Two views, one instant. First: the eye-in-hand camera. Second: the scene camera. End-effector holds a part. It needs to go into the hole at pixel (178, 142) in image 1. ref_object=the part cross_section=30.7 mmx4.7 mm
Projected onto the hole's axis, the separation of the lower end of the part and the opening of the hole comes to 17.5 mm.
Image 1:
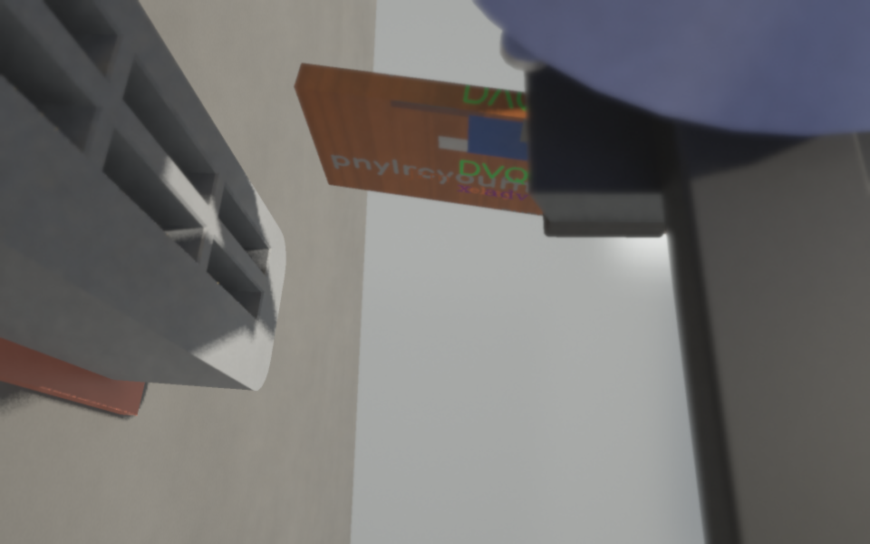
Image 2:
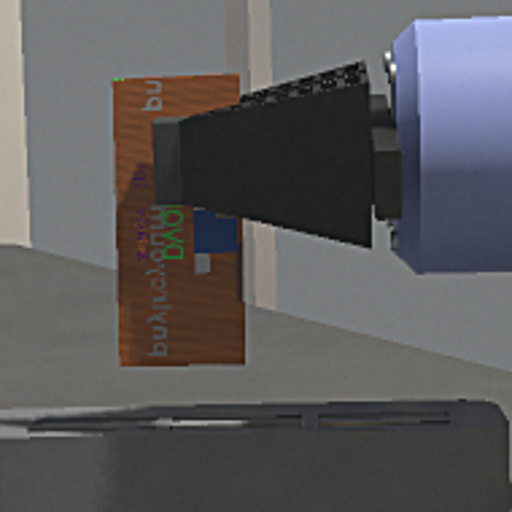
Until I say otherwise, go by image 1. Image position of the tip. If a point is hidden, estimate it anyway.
(315, 130)
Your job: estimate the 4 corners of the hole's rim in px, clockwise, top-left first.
(136, 57), (217, 173), (211, 206), (124, 98)
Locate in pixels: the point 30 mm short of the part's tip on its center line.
(483, 154)
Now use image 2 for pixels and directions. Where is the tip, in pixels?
(182, 365)
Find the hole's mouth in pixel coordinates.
(235, 425)
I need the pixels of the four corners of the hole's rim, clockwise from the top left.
(171, 424), (300, 421), (301, 426), (170, 429)
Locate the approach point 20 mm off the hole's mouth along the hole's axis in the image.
(233, 347)
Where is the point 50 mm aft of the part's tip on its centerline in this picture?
(177, 161)
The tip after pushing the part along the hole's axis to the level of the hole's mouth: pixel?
(184, 435)
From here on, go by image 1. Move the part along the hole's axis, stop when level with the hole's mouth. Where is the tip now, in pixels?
(218, 125)
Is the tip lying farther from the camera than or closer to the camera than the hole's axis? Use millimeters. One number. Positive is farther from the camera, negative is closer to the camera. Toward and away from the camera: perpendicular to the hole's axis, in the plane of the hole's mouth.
16.3
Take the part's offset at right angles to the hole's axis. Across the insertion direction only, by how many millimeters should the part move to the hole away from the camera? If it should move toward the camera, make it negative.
-16.3 mm
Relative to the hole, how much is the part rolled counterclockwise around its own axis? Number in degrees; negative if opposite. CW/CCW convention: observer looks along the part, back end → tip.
-1.9
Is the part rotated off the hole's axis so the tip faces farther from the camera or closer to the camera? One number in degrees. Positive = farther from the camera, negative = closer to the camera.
3.0
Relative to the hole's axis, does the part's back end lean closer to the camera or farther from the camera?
Closer
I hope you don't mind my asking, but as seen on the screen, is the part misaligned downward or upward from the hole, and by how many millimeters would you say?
Upward, 3.1 mm
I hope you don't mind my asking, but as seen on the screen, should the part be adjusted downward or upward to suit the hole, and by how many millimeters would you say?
Downward, 3.1 mm
